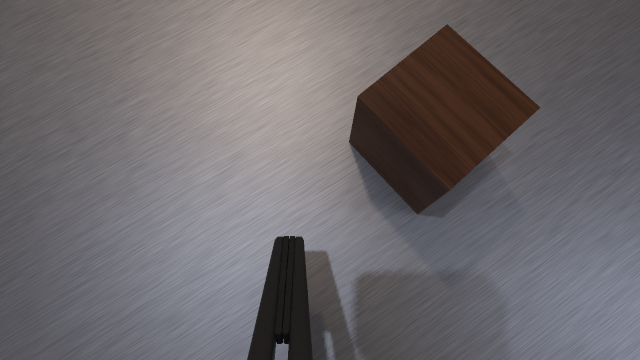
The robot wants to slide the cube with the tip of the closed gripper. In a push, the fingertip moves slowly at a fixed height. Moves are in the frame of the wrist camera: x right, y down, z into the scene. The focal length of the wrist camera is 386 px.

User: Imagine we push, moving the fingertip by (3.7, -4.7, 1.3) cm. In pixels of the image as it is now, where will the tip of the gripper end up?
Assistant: (397, 102)

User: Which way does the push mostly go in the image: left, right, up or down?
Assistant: up

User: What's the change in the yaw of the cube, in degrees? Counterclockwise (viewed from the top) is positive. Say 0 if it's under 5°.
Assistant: -21

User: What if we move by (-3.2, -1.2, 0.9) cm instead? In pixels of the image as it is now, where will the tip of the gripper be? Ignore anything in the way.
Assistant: (199, 201)

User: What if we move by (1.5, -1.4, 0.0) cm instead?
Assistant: (337, 196)
